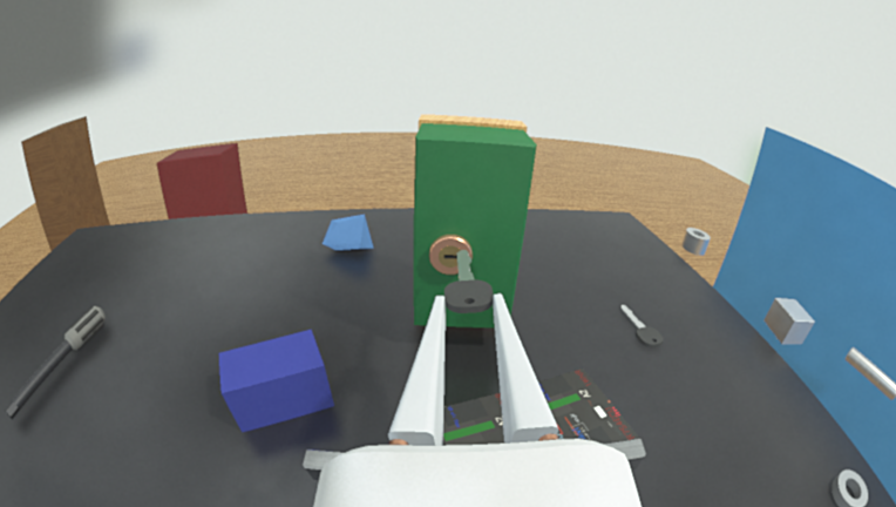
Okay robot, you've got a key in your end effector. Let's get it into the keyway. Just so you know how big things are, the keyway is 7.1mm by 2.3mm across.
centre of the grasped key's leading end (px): (463, 251)
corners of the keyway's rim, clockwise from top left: (443, 254), (457, 255), (457, 259), (443, 258)
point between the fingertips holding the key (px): (468, 300)
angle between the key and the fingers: 4.8 degrees
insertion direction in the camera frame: [-0.05, -0.52, 0.85]
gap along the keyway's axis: 7.3 mm
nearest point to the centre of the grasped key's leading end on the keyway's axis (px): (450, 264)
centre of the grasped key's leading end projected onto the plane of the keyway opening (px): (463, 244)

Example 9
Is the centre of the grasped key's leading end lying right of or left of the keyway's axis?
right

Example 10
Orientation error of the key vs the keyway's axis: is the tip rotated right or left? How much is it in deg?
left, 1.5 degrees

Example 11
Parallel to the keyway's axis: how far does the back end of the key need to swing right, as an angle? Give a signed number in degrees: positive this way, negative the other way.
-1.5

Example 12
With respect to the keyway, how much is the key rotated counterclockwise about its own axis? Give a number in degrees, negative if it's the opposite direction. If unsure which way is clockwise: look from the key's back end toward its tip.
5.7

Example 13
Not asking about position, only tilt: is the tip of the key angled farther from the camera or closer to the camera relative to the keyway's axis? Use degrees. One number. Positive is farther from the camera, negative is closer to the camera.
1.7

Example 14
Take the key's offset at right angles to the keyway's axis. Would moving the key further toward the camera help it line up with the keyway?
No

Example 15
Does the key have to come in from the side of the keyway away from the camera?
No
